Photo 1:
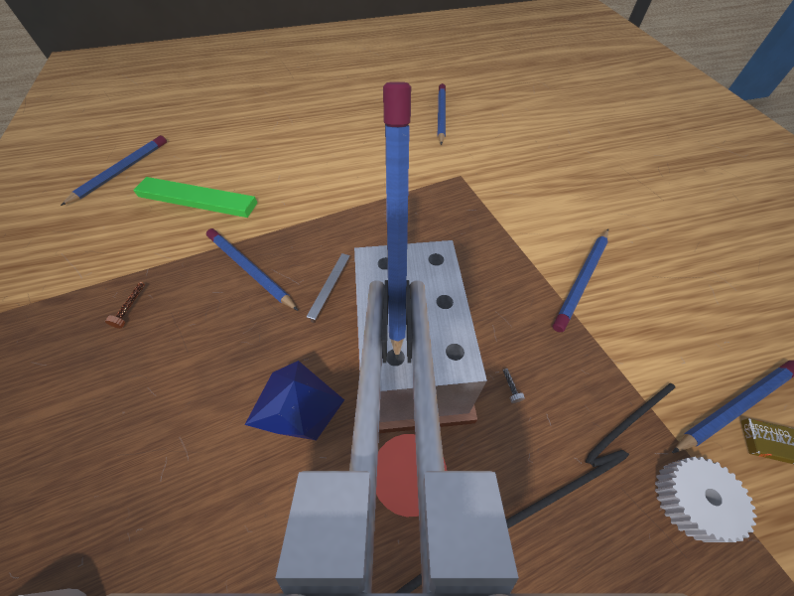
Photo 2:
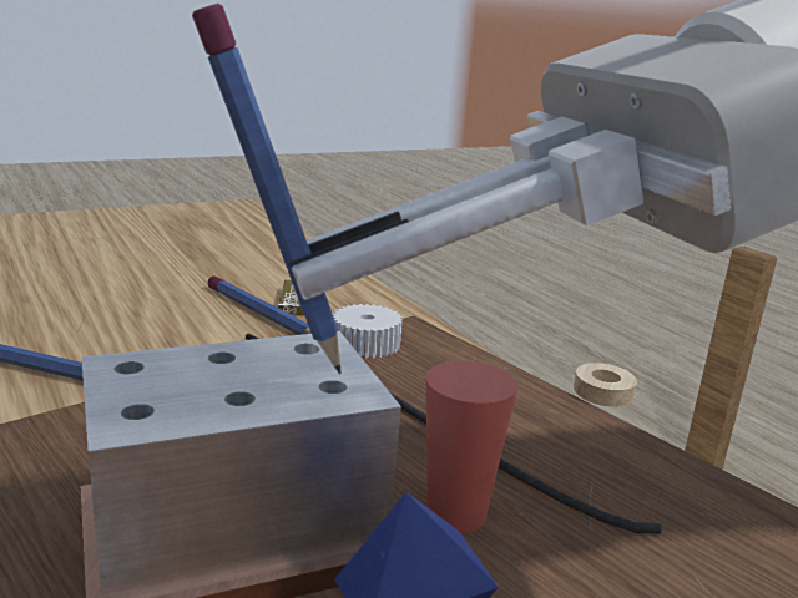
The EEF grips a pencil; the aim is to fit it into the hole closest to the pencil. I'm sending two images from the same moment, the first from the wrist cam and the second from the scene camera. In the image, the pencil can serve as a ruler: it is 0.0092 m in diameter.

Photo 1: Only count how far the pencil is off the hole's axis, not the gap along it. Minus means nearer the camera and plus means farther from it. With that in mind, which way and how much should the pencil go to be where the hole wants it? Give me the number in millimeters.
+3 mm
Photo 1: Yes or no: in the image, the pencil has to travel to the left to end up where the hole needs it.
Yes
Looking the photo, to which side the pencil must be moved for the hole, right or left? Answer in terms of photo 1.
Left
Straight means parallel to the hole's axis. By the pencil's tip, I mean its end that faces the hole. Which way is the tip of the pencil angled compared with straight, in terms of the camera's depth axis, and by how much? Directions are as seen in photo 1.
Toward the camera, 20°
